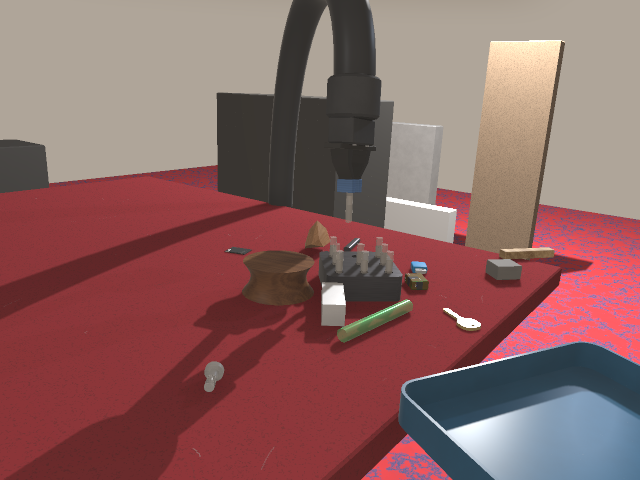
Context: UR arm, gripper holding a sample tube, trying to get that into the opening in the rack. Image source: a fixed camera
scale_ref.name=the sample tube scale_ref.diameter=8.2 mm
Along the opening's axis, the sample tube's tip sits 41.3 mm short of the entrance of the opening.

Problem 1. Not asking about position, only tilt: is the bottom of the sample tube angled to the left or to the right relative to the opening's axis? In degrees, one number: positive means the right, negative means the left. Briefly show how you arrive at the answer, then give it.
Bottom at [348, 222]
30 mm back along its center line: [349, 198]
If it were straight, that would be at [349, 199]
The difference has a component of 0.3 px to the left
At about 0.81 px/mm, that's 0.3 / 0.81 = 0.4 mm
Its back end leans asin(0.4 / 30) = 1° that way, so its bottom points to the right
=> 1
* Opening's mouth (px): [355, 256]
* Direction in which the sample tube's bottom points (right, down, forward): [-0.04, 0.99, 0.15]
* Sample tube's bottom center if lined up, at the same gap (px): [357, 224]
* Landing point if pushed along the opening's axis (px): [346, 254]
